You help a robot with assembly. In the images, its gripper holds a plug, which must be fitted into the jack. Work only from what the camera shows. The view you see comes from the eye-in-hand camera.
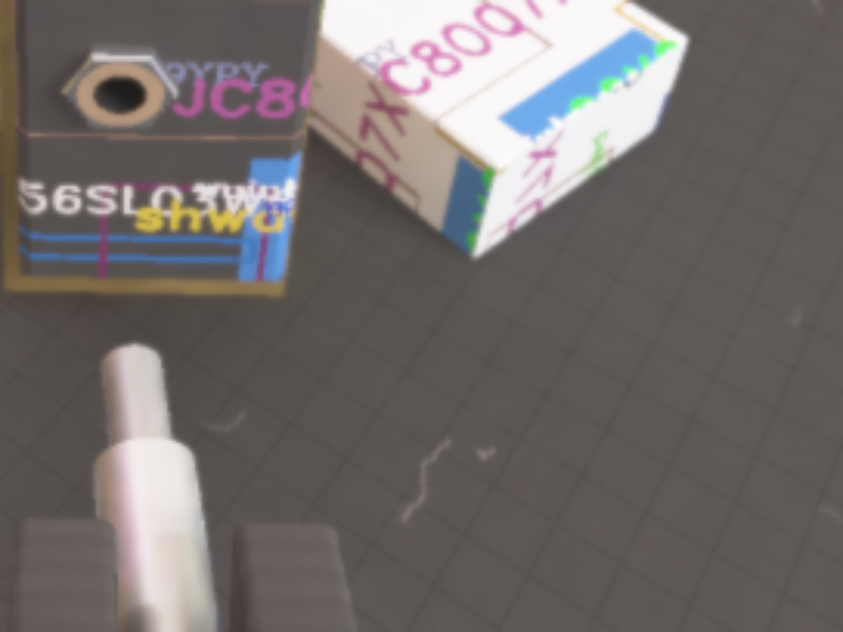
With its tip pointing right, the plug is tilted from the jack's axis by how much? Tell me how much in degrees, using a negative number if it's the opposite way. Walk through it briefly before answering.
Tip at (130, 356)
20 mm back along its center line: (156, 569)
If it were straight, that would be at (134, 569)
The difference has a component of 21.8 px right
At about 12.44 px/mm, that's 21.8 / 12.44 = 1.8 mm
Its back end leans asin(1.8 / 20) = 5° that way, so its tip points left
=> -5
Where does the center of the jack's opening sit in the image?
(120, 94)
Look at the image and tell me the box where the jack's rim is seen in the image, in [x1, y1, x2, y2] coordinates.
[93, 75, 147, 114]
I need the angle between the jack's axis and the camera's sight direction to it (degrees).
45°
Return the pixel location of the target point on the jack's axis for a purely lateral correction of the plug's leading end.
(125, 372)
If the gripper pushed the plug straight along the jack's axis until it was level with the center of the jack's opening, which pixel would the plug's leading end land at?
(124, 79)
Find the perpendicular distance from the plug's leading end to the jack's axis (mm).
2.4 mm
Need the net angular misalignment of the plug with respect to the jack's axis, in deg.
5°
